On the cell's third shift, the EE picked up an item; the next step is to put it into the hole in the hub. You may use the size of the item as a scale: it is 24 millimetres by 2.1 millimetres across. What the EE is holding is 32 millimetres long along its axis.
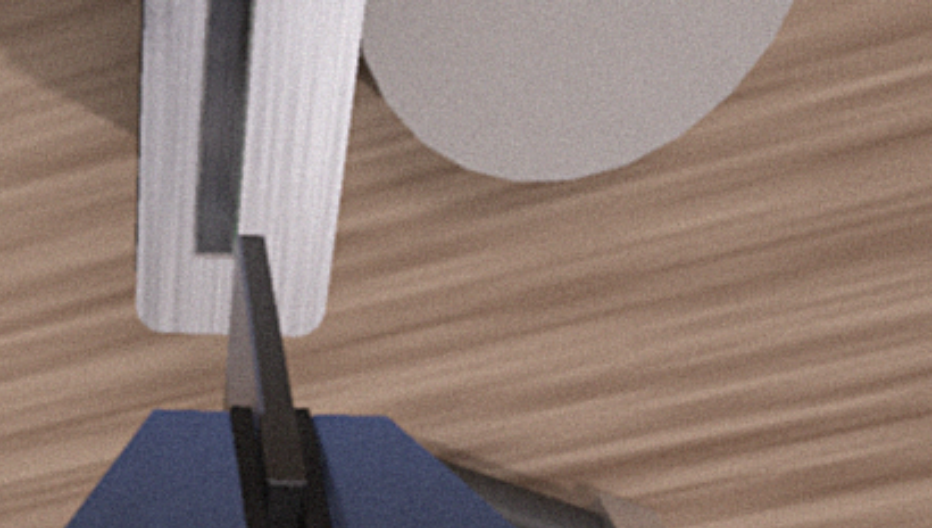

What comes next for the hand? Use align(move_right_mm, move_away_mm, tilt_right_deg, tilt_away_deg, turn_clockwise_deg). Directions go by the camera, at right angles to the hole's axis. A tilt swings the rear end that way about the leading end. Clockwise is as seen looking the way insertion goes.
align(1.2, -7.4, 0, -2, 0)
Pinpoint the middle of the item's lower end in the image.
[238, 374]
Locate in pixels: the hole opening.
[222, 136]
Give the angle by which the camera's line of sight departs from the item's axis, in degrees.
30°
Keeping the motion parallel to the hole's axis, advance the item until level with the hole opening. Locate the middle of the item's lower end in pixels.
[219, 207]
